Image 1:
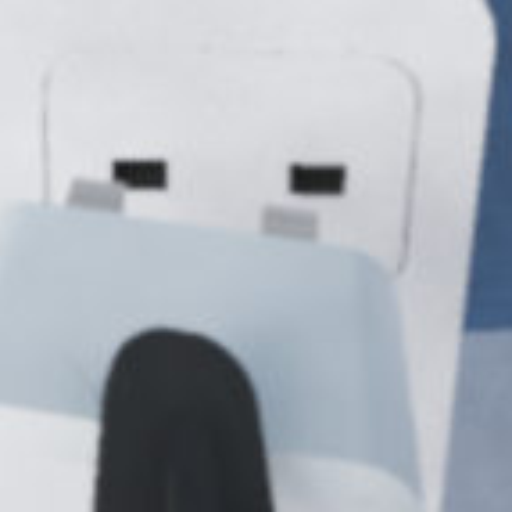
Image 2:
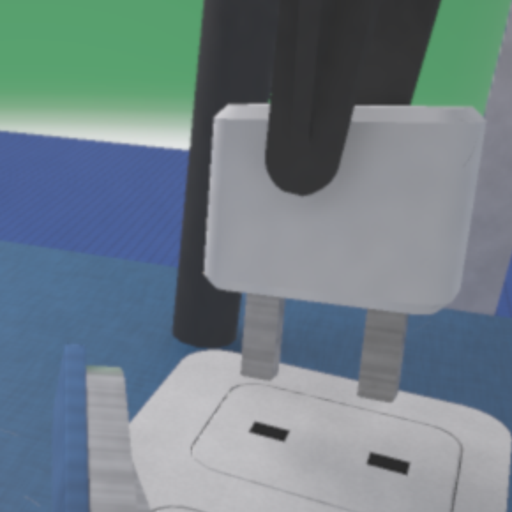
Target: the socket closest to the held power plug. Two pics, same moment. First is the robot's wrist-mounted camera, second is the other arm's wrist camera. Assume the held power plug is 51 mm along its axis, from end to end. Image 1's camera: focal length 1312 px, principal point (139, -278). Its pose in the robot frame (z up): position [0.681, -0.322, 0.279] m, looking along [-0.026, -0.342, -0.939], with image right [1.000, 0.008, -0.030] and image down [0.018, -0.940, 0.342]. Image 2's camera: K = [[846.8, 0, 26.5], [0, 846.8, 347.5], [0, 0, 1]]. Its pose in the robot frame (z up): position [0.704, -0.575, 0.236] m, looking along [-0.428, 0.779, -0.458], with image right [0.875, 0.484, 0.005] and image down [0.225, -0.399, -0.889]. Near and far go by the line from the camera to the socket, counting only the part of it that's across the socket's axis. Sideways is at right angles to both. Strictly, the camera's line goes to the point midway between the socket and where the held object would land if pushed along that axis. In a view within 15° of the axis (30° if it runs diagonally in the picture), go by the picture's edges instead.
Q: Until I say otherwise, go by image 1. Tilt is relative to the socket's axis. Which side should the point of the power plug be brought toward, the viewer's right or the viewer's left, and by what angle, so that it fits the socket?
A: The viewer's left, 5°
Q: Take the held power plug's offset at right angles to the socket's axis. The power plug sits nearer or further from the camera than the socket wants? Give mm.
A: Nearer, 4 mm.
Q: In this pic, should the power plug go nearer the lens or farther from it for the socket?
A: Farther
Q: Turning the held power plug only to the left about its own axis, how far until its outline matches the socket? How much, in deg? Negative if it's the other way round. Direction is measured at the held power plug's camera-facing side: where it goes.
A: +4
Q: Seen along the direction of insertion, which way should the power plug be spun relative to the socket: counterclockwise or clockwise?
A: It should be spun counterclockwise.
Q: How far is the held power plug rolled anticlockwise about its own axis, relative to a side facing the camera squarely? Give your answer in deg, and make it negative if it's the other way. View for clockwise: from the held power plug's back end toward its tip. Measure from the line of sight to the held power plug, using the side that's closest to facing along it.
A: +2
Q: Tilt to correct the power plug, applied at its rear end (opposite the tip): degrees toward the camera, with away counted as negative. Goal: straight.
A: -9°
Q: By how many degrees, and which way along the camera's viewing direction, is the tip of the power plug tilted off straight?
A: 9° away from the camera
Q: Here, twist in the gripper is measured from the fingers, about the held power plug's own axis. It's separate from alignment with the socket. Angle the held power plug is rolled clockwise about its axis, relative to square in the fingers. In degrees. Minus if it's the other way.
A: -10
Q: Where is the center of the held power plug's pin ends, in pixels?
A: (193, 207)
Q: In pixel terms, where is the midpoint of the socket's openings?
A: (228, 177)
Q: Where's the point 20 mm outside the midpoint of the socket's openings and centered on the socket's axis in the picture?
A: (234, 300)
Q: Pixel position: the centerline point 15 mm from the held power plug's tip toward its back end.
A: (182, 286)
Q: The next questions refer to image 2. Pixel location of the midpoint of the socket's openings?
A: (327, 446)
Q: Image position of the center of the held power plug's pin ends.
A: (315, 386)
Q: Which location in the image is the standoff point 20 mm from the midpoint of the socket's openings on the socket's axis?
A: (345, 353)
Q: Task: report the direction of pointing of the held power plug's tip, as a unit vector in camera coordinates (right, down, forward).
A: [0.00, 0.96, 0.29]
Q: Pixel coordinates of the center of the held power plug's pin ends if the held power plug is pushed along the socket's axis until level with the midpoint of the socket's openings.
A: (307, 431)
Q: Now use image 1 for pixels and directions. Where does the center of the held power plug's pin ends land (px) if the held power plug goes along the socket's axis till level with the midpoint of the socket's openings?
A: (192, 150)
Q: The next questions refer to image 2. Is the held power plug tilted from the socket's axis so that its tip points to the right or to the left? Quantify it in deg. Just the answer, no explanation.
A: 4° right
